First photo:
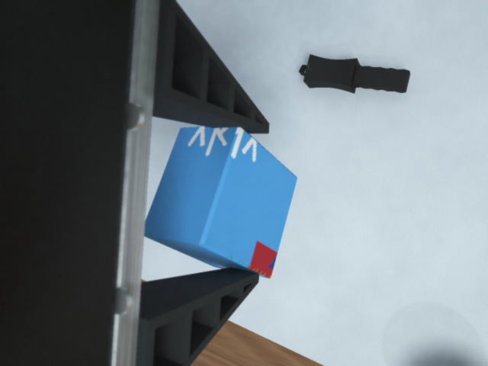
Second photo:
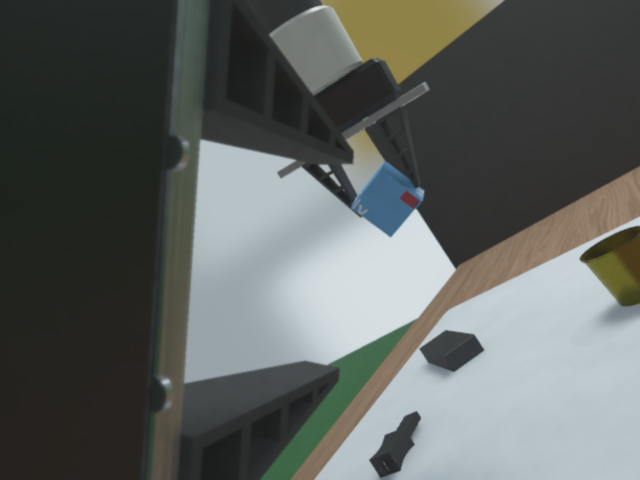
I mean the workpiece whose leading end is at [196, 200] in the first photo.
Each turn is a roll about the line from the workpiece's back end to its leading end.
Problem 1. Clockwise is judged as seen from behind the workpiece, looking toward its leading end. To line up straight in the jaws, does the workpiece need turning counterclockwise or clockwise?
Counterclockwise

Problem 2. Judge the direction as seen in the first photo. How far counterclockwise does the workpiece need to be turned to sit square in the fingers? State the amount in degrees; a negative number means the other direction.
22

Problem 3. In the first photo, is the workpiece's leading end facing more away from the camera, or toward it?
Away

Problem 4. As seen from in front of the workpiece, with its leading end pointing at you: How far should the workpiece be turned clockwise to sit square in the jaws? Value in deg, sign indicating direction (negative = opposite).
22
